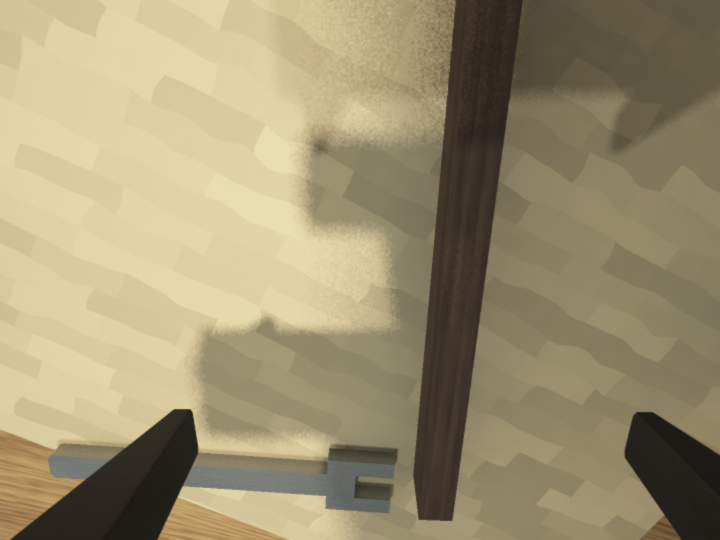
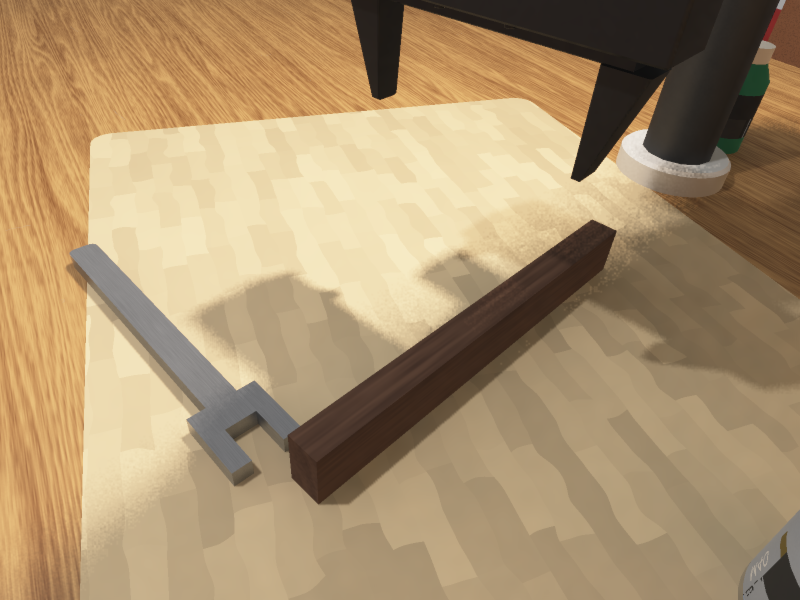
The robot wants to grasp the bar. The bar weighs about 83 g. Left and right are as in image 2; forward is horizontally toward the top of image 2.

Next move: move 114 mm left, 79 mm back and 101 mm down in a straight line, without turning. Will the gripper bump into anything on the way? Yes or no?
Yes
